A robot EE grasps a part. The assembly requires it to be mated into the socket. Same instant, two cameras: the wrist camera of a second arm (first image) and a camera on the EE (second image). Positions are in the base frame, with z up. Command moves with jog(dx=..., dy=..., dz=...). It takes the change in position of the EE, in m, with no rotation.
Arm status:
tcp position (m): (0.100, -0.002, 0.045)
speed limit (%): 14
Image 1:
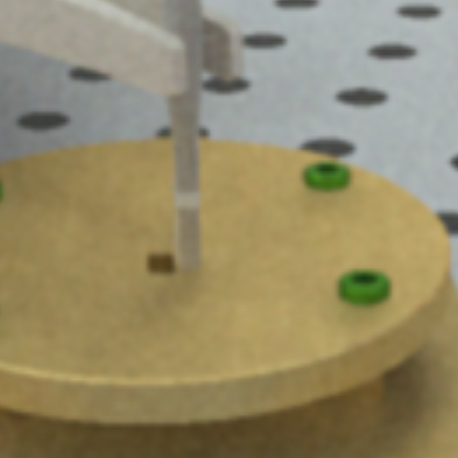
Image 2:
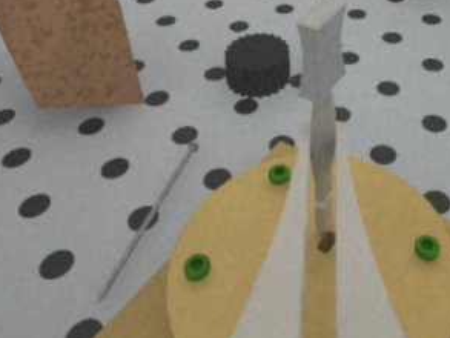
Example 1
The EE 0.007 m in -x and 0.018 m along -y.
jog(dx=-0.007, dy=-0.018, dz=0.000)
